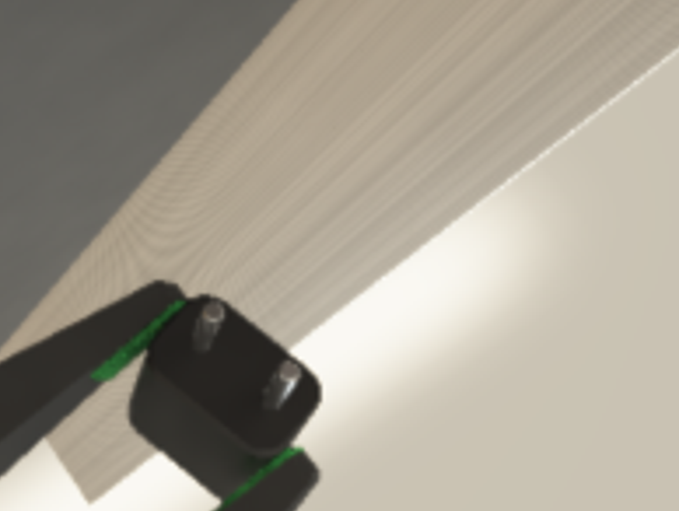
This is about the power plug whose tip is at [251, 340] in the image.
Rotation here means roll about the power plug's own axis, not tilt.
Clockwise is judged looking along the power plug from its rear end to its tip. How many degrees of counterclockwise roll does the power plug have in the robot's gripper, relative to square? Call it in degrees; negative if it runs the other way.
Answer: -15
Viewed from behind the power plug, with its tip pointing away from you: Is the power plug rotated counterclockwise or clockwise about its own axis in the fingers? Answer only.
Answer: clockwise
